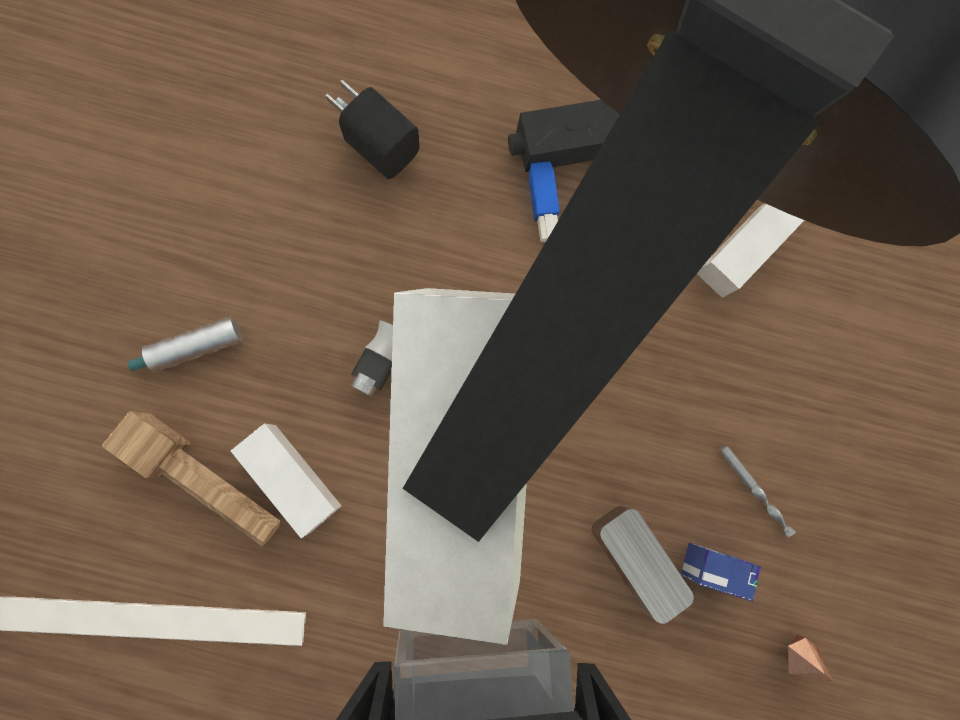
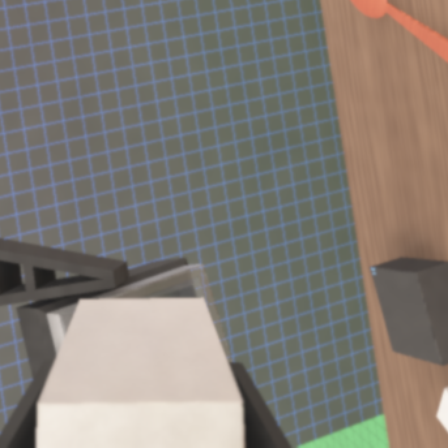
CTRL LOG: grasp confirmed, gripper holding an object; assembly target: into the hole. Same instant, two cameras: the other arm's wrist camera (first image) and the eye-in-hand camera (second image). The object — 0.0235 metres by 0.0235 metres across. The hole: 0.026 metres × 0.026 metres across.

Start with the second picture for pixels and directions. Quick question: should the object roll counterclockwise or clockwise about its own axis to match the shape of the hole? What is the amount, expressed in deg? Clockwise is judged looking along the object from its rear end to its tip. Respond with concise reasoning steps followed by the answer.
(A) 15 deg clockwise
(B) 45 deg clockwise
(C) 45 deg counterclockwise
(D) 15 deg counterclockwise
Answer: Across its tip, its midline runs from (80, 365) to (205, 363)
Matched to the hole, that would run from (82, 382) to (202, 346)
So it's rolled about 15° clockwise
Answer: D
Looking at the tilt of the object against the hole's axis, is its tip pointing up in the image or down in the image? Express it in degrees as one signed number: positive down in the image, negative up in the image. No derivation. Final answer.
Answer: -14
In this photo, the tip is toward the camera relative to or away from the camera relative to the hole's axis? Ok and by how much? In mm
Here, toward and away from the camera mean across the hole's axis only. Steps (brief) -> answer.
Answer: The second picture: tip at (142, 364), hole at (157, 372)
The first picture: tip at (456, 602), hole at (475, 638)
Let g be the gap along the axis, d the offset away from the second picture's camera, and s the offset downward in the second picture
s ≈ -0.7 mm
In the second picture it looks -3.0 mm out along the axis: 0.36 g + 0.93 d + 0.01 s = -3.0
In the first picture it looks 6.8 mm out along the axis: 0.98 g + 0.18 d - 0.08 s = 6.8
Solving: g = 8.0 mm, d = -6.3 mm
Answer: toward, 6.3 mm
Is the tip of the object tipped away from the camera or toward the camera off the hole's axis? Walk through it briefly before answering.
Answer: Tip at (142, 364)
30 mm back along its center line: (142, 418)
If it were straight, that would be at (208, 378)
The difference has a component of 53.7 px toward the camera
At about 6.08 px/mm, that's 53.7 / 6.08 = 8.8 mm
Its rear end leans asin(8.8 / 30) = 17° that way, so its tip points away from the camera
Answer: away
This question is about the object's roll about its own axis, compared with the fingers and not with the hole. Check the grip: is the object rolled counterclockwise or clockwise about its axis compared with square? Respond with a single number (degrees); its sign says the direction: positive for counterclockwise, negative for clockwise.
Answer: +1
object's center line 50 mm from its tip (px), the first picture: (469, 360)
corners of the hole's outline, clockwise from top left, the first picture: (413, 630), (525, 621), (548, 647), (412, 658)
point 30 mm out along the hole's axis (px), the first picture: (467, 492)
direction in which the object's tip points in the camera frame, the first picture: [-0.05, 0.99, 0.15]
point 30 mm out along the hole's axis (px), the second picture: (222, 386)
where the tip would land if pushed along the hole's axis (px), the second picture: (128, 361)
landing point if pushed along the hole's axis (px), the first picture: (458, 645)
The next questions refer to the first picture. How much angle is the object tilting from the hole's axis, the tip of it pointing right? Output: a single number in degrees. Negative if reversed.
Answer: -5
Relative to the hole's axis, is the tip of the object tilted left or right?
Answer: left
